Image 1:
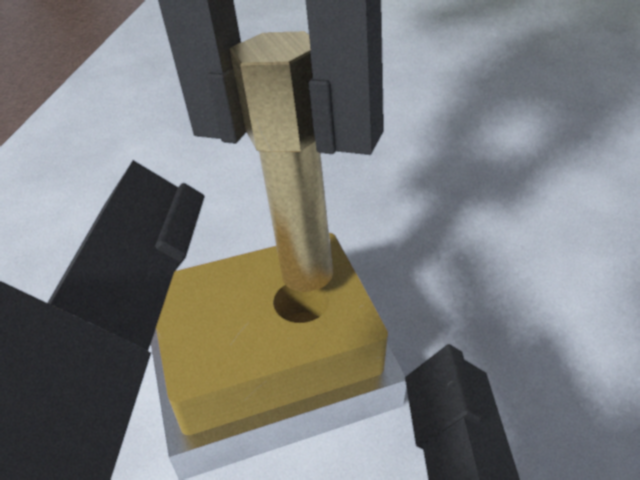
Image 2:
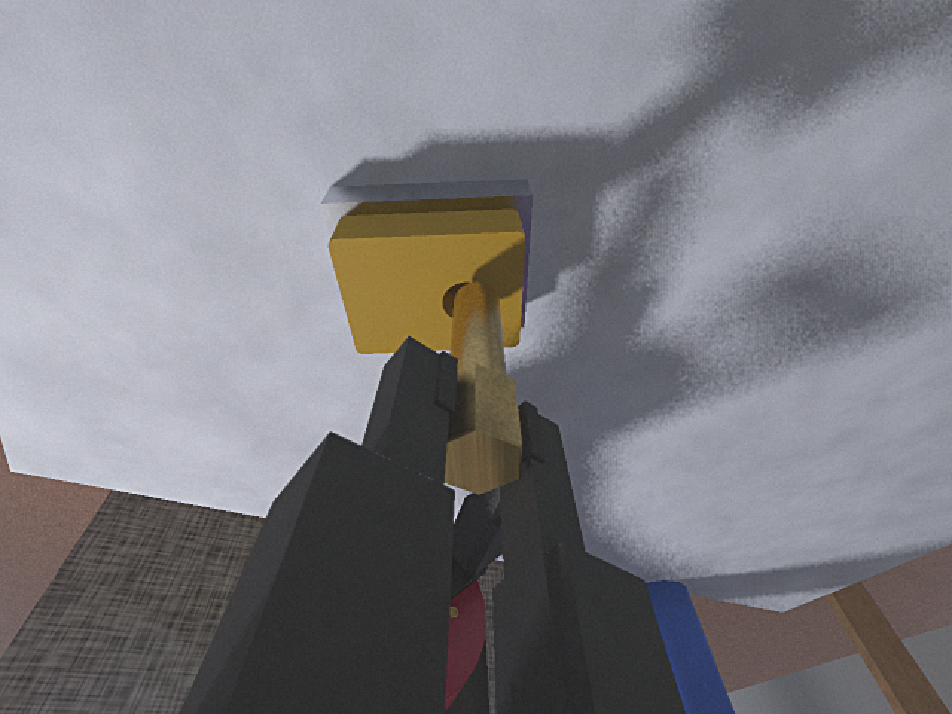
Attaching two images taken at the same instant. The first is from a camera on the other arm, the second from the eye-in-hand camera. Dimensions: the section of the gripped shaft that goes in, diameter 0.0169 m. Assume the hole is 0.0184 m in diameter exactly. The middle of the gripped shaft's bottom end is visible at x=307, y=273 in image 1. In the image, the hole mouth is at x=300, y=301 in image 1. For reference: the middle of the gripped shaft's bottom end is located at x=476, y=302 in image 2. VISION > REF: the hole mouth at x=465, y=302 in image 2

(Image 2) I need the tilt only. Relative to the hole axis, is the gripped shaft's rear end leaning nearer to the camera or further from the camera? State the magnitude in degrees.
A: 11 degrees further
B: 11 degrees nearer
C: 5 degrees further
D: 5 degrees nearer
D

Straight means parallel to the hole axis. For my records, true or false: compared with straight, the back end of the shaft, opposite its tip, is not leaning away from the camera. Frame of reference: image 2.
True

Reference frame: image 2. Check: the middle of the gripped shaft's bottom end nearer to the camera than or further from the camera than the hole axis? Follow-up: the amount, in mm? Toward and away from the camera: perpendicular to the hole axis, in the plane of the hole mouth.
4.4 mm nearer
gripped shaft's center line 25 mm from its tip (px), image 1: x=298, y=212
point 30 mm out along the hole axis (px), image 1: x=296, y=234
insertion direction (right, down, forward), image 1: [0.02, 0.72, 0.70]
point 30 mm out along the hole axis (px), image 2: x=468, y=353
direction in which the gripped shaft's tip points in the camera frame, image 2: [0.00, -0.59, 0.81]
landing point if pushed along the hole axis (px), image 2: x=476, y=292
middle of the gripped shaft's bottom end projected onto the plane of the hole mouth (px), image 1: x=308, y=288
